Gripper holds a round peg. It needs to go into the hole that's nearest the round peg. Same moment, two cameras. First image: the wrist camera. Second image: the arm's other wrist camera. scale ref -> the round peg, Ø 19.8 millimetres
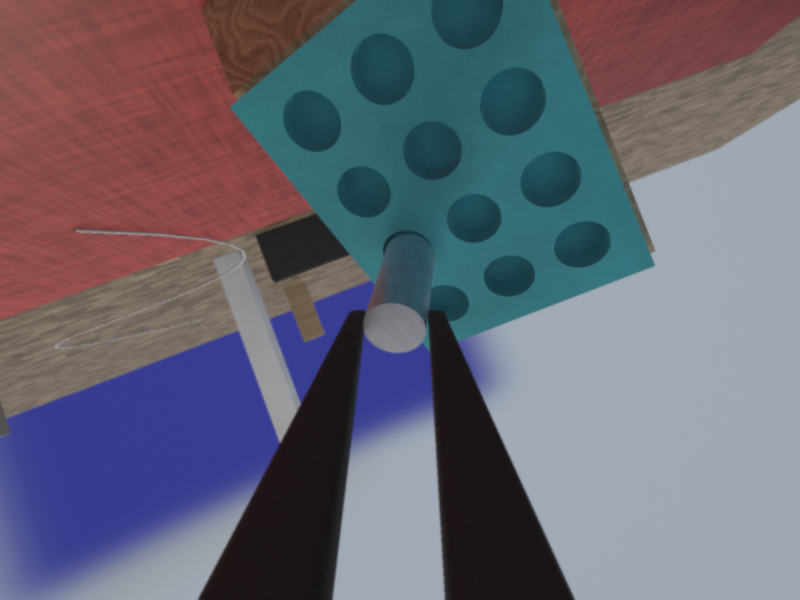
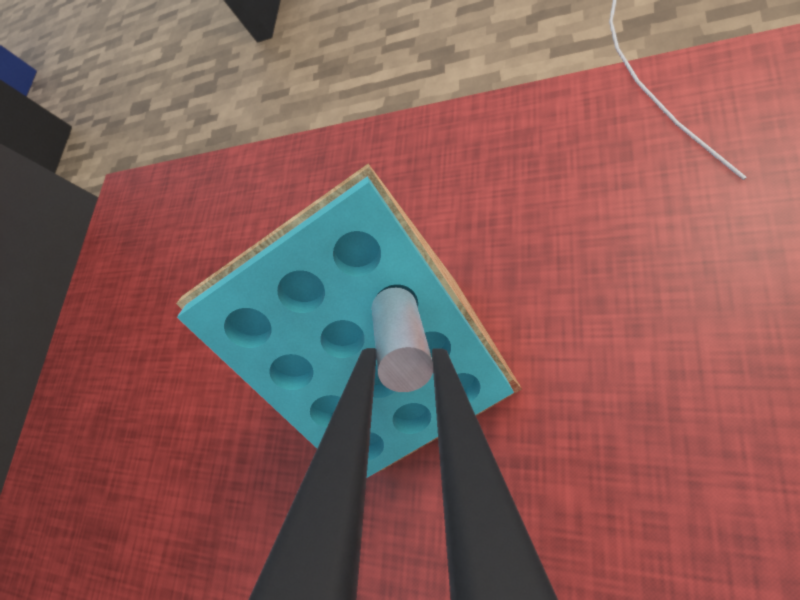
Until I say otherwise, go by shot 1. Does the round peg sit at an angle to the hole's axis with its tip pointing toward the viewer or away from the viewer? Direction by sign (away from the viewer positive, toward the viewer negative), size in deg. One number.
3
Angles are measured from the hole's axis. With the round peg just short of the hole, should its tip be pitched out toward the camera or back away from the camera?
Out toward the camera
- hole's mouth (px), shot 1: [407, 252]
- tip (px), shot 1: [409, 256]
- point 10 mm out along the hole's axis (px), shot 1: [404, 266]
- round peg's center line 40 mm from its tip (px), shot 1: [396, 319]
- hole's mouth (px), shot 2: [396, 305]
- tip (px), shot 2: [394, 307]
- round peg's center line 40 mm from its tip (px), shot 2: [404, 361]
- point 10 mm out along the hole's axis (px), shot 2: [398, 315]
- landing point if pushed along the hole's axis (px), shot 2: [393, 304]
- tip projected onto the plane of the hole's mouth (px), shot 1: [410, 253]
